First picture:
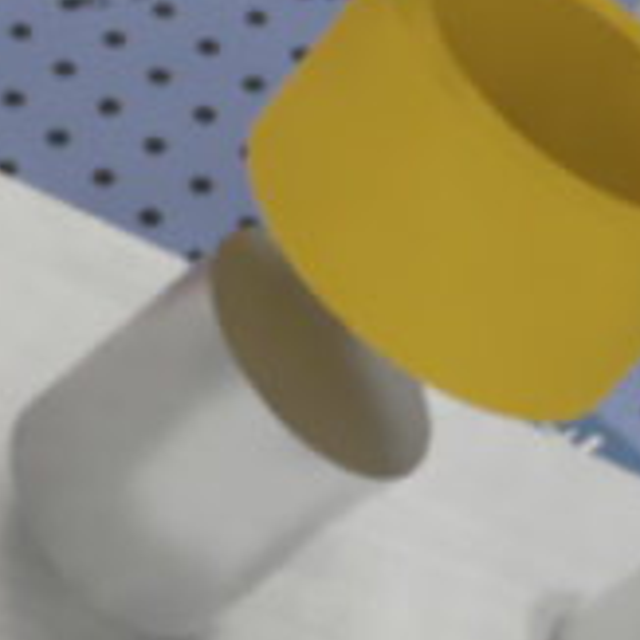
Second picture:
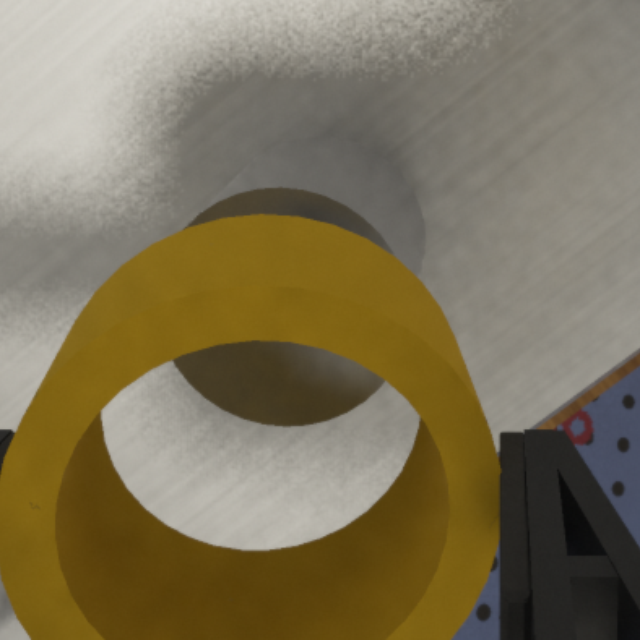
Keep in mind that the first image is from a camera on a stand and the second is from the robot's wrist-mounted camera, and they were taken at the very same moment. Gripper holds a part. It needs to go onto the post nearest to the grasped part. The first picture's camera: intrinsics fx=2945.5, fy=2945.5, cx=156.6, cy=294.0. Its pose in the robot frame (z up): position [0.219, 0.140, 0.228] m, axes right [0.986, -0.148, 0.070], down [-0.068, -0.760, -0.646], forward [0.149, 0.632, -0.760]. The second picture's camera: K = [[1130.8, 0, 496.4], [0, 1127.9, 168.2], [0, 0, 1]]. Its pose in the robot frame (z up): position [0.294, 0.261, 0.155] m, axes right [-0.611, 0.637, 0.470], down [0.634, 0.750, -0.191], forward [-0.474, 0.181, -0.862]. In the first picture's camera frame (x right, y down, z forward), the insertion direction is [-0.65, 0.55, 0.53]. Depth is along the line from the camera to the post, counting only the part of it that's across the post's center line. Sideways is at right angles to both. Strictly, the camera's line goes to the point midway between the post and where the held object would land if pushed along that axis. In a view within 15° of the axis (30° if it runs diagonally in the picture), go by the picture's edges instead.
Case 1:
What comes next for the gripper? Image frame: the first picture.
Swing the part's rear end 10° toward the bottom of the picture, pivoting on its leading end. Shift the part 5 mm nearer to the camera. Then slide it straight on.
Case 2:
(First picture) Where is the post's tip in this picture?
(322, 351)
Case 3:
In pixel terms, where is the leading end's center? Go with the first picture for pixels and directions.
(430, 255)
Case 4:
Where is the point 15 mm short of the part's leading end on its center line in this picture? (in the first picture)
(547, 118)
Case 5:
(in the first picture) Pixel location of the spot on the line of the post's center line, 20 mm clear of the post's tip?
(509, 204)
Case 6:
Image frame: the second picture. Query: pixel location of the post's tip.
(283, 310)
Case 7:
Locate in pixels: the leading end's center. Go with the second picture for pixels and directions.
(265, 408)
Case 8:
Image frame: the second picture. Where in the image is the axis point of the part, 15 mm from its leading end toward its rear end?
(259, 496)
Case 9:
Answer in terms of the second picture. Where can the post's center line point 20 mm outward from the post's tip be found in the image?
(233, 401)
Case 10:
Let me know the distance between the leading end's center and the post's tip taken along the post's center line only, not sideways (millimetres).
10 mm
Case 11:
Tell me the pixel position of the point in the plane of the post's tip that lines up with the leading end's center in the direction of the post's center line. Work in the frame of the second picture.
(286, 363)
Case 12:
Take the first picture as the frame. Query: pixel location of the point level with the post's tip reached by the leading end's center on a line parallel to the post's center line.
(343, 324)
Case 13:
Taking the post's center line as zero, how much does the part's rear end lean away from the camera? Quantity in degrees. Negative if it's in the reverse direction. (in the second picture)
-5
